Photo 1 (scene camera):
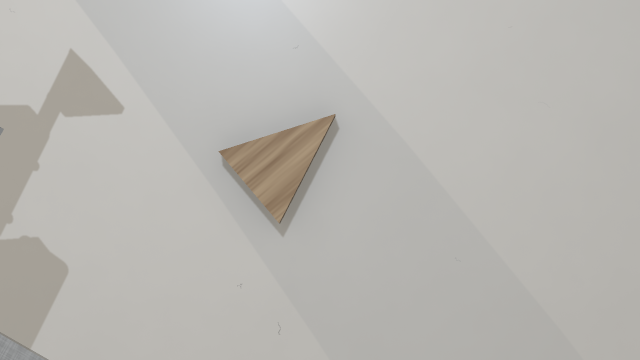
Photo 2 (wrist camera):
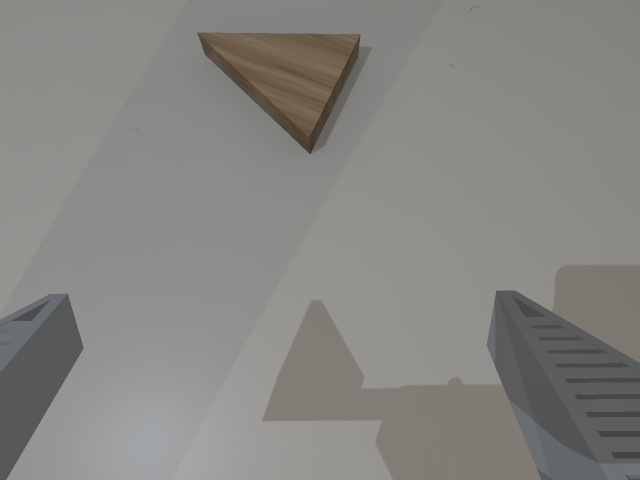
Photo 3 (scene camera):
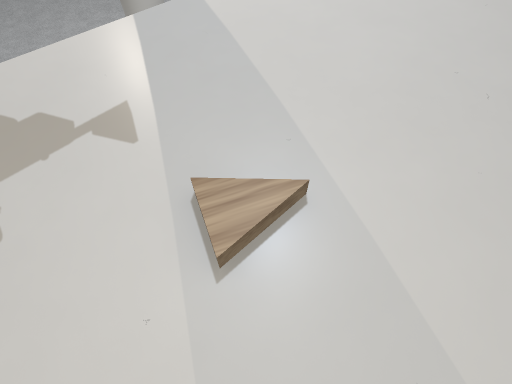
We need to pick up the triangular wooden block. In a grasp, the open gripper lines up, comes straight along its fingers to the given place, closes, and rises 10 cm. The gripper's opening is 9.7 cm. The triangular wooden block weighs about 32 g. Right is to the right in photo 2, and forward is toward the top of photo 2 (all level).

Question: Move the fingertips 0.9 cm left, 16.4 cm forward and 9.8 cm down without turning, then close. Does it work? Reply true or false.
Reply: false

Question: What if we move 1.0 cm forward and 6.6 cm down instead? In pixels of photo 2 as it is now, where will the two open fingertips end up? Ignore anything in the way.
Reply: (165, 318) and (431, 316)

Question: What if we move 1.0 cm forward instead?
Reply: (81, 280) and (487, 277)
